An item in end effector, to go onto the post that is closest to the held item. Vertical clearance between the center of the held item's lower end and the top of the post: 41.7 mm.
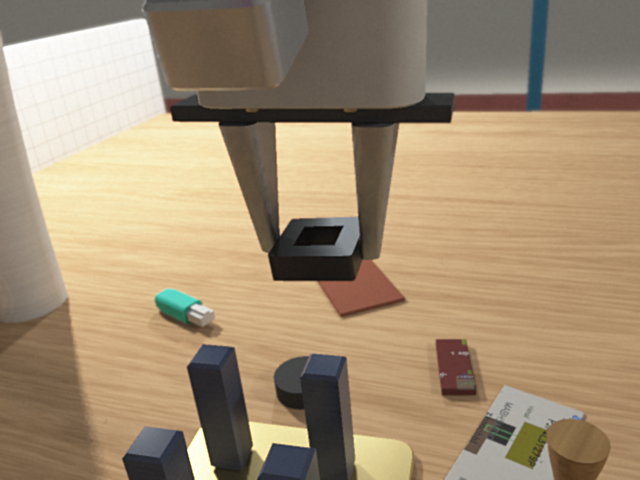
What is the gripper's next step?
Tilt the item's tail end 3° right, pivoting on its lower end. Move the item 4.3 mm left and 12.8 mm toward the camera. Then guide it straight on.

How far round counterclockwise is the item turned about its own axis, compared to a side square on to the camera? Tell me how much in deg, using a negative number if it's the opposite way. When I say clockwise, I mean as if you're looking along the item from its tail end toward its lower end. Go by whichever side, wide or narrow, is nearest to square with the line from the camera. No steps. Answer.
-19

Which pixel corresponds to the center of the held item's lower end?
(323, 260)

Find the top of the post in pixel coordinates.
(323, 364)

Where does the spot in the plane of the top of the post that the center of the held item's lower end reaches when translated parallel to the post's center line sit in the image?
(331, 344)

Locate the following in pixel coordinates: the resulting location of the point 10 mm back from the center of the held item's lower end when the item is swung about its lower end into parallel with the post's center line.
(320, 237)
